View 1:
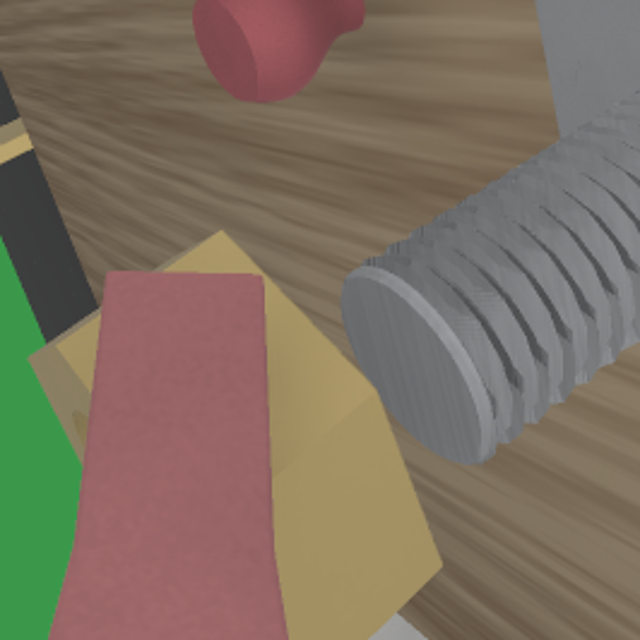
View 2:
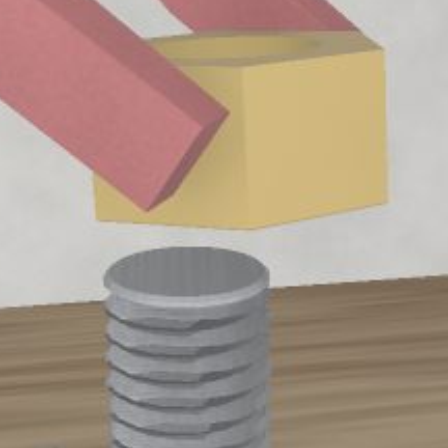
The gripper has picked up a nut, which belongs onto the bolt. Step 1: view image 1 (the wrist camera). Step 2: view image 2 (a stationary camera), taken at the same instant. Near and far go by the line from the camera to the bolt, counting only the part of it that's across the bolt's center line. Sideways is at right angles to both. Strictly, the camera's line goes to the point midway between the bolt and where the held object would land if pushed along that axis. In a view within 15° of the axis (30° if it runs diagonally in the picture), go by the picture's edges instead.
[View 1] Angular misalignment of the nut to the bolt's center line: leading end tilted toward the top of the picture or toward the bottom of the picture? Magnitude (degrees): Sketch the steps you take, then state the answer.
Leading end at (292, 393)
10 mm back along its center line: (220, 451)
If it were straight, that would be at (216, 444)
The difference has a component of 8.4 px toward the bottom of the picture
At about 10.07 px/mm, that's 8.4 / 10.07 = 0.8 mm
Its back end leans asin(0.8 / 10) = 5° that way, so its leading end points toward the top of the picture
Answer: 5 deg up

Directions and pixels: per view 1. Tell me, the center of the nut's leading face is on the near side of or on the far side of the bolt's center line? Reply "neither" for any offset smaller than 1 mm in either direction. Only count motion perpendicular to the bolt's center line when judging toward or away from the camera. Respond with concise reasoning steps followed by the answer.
View 1: leading end at (292, 393), bolt at (405, 368)
View 2: leading end at (237, 195), bolt at (187, 270)
Let g be the gap along the axis, d the offset away from view 1's camera, and s the offset downward in view 1
s ≈ -4.4 mm
In view 1 it looks 11.9 mm out along the axis: 0.91 g + 0.41 d + 0.01 s = 11.9
In view 2 it looks 7.1 mm across the axis (right is positive): 0.73 d - 0.68 s = 7.1
Solving: g = 10.6 mm, d = 5.6 mm
Answer: Far side

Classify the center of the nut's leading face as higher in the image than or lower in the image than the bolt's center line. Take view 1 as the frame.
Higher
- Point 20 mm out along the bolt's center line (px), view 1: (255, 473)
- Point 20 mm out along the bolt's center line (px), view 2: (184, 130)
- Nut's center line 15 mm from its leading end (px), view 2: (232, 87)
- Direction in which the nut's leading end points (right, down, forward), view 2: [0.04, 0.96, 0.27]
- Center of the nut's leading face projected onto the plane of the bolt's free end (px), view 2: (238, 268)
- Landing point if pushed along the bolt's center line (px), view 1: (365, 344)
